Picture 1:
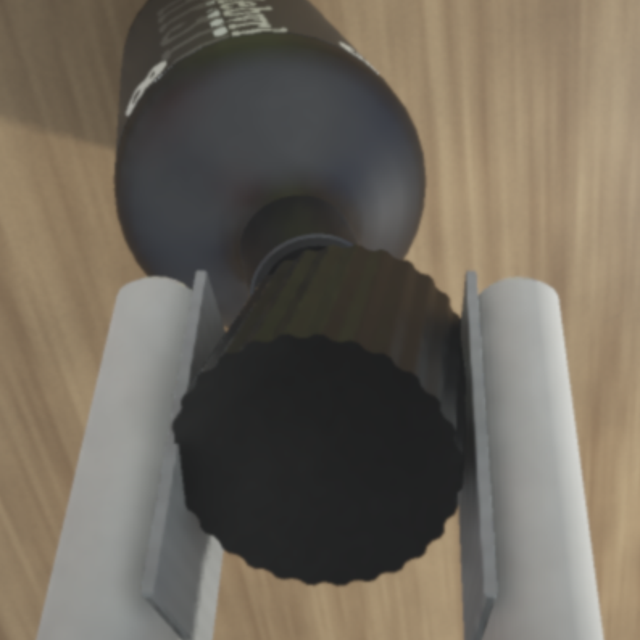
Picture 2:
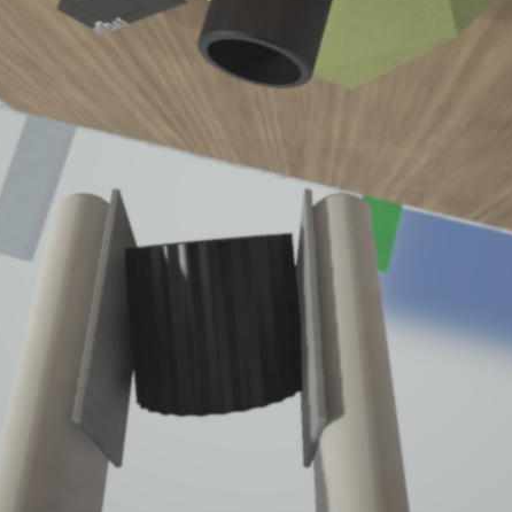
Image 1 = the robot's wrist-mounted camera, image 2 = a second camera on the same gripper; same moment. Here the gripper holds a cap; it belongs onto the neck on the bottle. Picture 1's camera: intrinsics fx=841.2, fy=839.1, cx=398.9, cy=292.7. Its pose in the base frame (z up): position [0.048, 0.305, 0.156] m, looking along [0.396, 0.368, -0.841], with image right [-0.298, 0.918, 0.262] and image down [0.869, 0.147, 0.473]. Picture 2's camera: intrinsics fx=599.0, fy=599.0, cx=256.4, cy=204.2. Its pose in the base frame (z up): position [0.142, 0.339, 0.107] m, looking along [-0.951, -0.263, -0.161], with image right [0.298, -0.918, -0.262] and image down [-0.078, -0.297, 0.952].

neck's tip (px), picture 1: (313, 292)
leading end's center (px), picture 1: (352, 353)
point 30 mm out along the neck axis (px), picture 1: (390, 497)
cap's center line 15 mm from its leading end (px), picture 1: (317, 461)
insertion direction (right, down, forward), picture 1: [-0.26, -0.47, 0.84]
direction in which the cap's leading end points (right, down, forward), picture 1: [0.09, -0.37, 0.92]
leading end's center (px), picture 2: (209, 240)
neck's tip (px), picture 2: (253, 63)
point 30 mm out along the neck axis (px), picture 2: (172, 348)
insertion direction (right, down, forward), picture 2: [0.26, -0.95, 0.16]
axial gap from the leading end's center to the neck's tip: 18.6 mm
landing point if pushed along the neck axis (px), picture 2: (254, 80)
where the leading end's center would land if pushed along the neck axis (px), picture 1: (310, 250)
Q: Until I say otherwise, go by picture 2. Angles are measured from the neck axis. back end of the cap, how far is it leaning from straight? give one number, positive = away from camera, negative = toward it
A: +5°
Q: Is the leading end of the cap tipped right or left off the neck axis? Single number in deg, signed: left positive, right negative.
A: 21
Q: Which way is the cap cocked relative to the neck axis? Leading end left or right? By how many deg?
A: left, 21°
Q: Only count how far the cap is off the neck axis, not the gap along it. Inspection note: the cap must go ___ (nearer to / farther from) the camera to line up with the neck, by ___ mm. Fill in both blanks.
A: Nearer to, 4.6 mm
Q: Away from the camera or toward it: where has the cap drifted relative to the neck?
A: Away from it
